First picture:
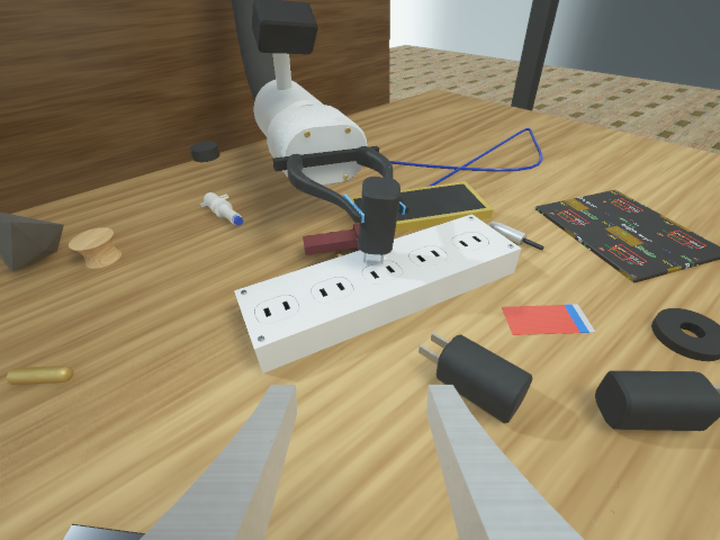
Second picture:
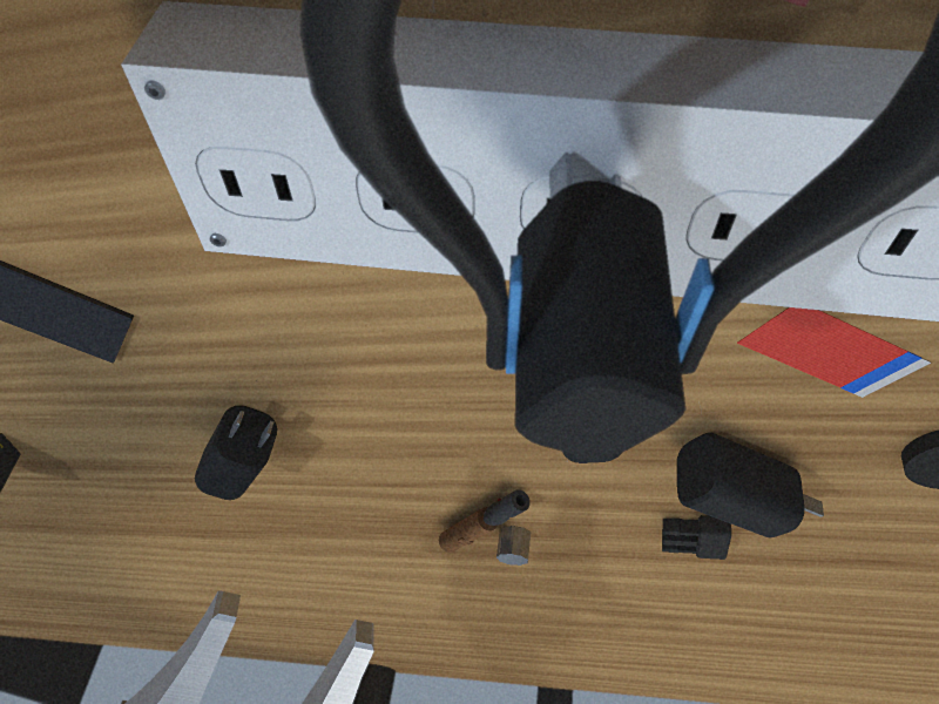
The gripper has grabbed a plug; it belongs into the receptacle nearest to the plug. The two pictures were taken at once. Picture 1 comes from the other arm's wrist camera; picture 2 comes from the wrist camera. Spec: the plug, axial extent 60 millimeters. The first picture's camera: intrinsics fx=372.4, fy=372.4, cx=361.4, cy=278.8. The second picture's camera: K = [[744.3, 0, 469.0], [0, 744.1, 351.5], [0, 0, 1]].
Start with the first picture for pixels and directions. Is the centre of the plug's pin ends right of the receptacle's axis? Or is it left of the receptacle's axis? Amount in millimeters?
Left, 6.6 mm

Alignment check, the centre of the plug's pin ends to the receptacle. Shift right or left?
Right

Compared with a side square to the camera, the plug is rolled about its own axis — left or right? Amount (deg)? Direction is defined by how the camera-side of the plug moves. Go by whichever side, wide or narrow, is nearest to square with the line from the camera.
Right, 3.3°

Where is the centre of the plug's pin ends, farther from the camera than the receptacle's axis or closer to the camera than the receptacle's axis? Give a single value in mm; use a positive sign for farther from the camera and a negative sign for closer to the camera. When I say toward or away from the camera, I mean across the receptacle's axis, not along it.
11.6

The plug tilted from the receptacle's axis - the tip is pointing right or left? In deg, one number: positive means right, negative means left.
-6.2

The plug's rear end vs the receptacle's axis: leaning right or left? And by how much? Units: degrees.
Right, 6.2°

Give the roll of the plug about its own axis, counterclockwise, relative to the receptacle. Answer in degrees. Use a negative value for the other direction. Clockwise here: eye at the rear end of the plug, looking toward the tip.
-28.3

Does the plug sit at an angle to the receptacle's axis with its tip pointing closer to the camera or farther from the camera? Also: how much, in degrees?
Farther, 0.6°

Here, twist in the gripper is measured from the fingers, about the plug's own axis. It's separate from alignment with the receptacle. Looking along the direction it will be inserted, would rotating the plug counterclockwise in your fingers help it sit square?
Yes
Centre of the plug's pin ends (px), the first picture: (373, 261)
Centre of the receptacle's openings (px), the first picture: (382, 271)
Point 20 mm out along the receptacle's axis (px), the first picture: (382, 249)
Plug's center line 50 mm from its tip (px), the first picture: (380, 200)
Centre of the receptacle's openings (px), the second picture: (580, 214)
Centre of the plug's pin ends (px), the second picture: (585, 172)
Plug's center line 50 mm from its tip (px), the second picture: (595, 374)
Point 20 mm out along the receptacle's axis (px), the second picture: (576, 280)
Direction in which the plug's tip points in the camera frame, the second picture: [0.04, -0.86, 0.52]
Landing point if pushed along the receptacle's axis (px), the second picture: (585, 169)
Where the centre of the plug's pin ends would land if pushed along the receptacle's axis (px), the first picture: (373, 262)

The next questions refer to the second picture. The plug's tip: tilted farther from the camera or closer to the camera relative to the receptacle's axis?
Closer

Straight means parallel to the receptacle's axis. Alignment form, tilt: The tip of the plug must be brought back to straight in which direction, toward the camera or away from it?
The tip must be brought back 3.7° away from the camera.

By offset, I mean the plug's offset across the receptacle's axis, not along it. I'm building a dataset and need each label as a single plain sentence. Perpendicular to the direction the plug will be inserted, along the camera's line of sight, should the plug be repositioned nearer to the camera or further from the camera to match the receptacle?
It should be repositioned further from the camera.

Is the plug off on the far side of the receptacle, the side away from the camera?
No
